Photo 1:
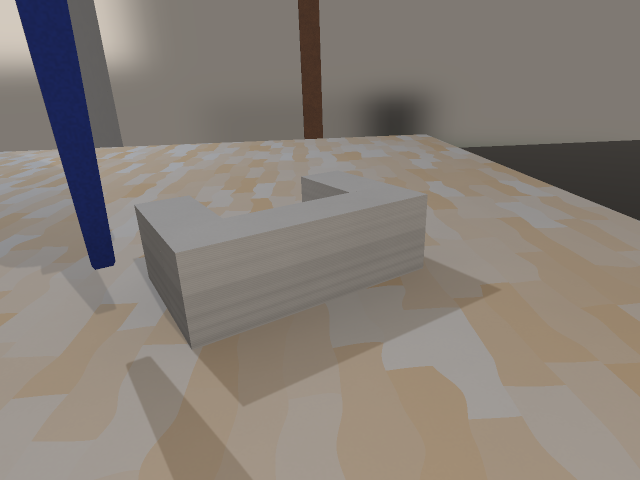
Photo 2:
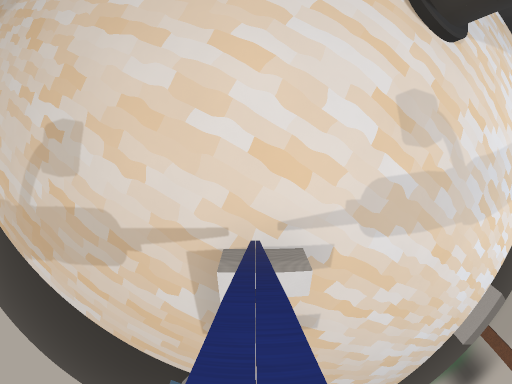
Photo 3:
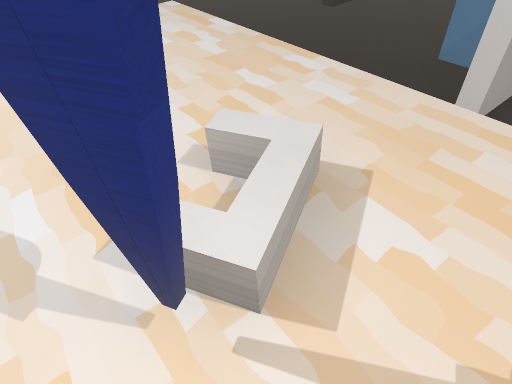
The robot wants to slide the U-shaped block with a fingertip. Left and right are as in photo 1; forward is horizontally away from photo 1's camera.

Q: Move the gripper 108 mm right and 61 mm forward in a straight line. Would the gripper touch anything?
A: Yes
